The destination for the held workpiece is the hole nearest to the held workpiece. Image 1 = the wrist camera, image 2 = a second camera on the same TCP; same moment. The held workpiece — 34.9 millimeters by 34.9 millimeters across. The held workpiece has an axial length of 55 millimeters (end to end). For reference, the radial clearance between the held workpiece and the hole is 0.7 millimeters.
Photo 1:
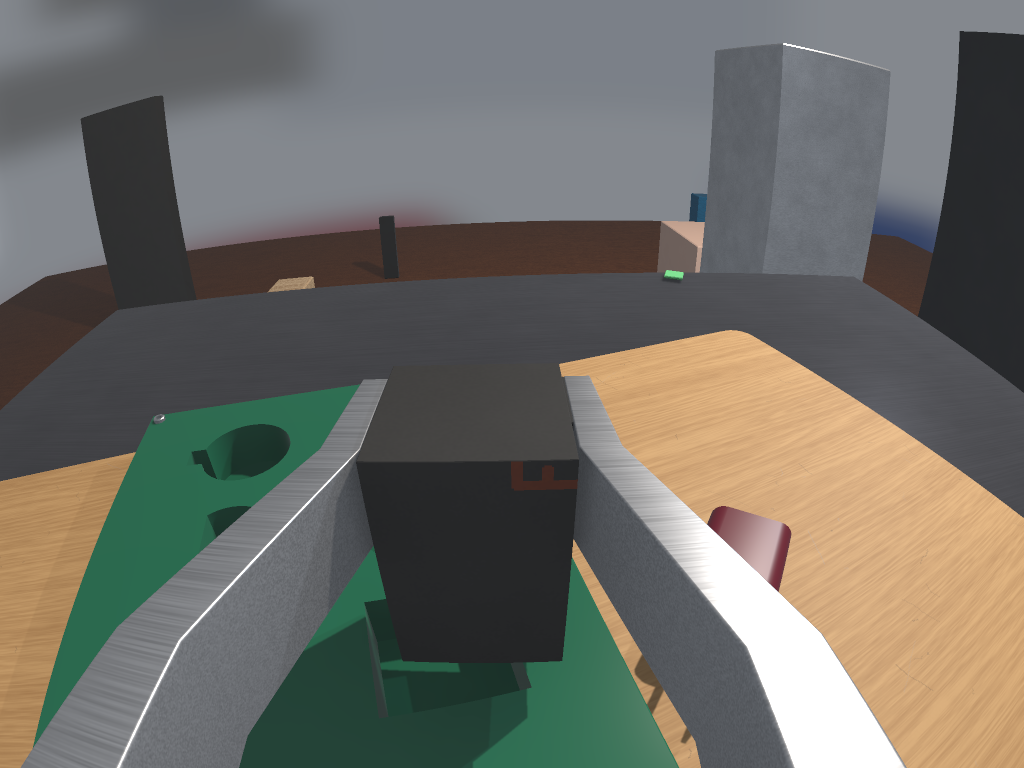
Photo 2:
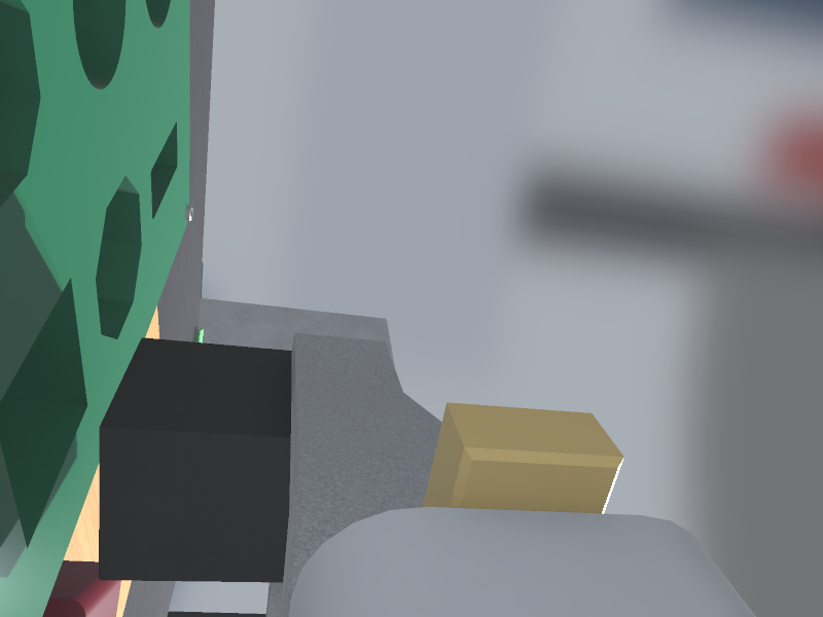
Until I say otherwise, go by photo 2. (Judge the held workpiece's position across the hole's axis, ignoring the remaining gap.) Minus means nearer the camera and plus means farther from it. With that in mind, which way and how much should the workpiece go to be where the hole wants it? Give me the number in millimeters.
-9.6 mm
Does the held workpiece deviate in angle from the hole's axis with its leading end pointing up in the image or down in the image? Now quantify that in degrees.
down, 1°
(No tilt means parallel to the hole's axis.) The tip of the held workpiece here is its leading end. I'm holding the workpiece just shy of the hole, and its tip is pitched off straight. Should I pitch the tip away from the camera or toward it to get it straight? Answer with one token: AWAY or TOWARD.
AWAY
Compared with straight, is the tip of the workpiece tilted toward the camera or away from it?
The tip is tilted 2° toward the camera.
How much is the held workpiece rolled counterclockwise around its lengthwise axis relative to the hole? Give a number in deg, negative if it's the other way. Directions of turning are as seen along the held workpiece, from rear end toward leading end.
-15
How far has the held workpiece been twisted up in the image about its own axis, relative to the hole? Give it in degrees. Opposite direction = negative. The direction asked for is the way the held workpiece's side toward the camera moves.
15
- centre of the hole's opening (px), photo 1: (441, 644)
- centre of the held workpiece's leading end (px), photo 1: (483, 604)
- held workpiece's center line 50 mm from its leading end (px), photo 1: (472, 428)
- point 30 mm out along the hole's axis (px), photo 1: (426, 567)
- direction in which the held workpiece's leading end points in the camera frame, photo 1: [0.01, 0.89, 0.46]
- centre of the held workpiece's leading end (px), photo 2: (121, 450)
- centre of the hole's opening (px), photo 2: (49, 409)
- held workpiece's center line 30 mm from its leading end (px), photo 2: (269, 458)
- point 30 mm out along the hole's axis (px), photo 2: (212, 422)
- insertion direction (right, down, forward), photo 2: [-0.98, -0.11, -0.18]
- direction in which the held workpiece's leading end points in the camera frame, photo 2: [-0.97, -0.10, -0.22]
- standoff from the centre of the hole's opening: 12.1 mm
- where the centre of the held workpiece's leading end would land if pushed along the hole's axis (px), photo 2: (58, 446)
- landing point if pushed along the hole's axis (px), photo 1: (486, 632)
